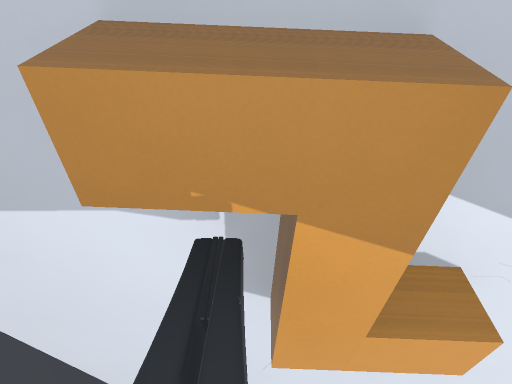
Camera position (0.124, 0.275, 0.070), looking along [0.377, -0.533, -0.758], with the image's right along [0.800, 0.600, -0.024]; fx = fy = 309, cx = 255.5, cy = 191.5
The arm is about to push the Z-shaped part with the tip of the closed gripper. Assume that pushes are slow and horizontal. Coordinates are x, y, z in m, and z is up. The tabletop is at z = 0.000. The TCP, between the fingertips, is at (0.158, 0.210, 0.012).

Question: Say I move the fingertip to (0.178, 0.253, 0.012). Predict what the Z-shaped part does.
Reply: It slides, and turns clockwise by about 15° (seen from above).
